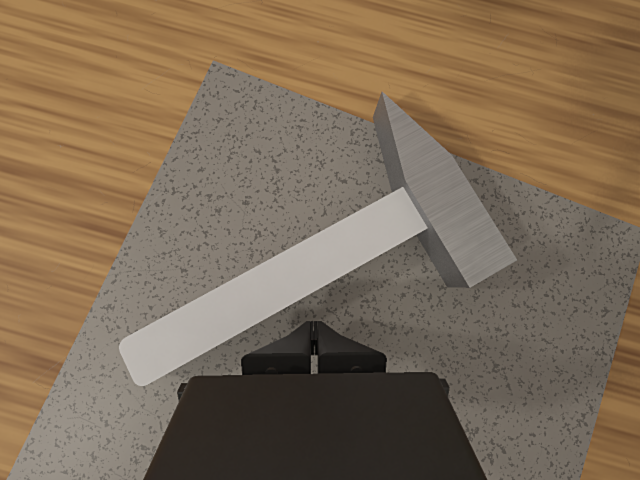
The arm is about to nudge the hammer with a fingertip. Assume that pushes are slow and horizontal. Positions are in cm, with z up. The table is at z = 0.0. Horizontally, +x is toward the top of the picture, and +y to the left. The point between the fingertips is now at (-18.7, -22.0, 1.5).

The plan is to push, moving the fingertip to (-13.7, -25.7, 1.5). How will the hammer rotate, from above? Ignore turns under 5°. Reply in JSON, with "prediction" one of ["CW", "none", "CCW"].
{"prediction": "CW"}
